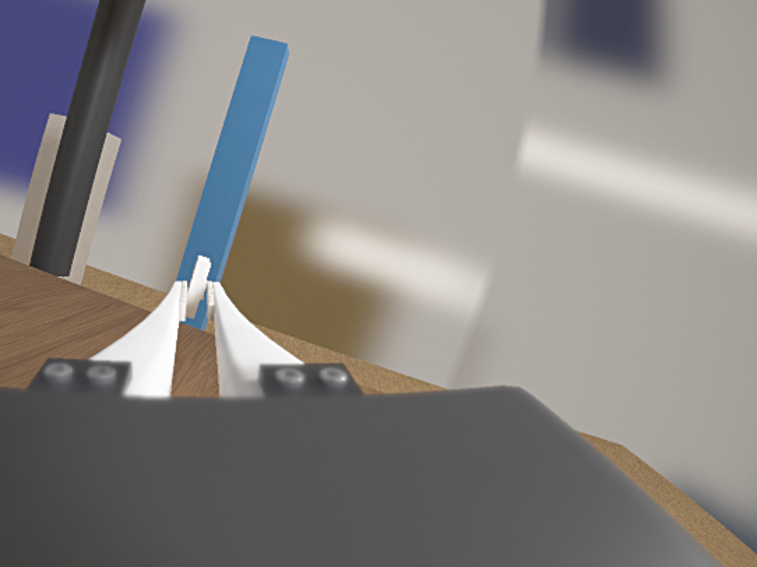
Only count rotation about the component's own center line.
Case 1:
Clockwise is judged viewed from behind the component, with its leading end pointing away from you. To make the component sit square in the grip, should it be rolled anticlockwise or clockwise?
Anticlockwise

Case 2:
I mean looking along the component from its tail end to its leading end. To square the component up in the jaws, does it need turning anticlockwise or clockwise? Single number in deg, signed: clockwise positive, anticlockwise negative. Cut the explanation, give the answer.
-16

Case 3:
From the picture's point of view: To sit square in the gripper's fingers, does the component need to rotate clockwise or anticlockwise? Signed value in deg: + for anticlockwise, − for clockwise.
16
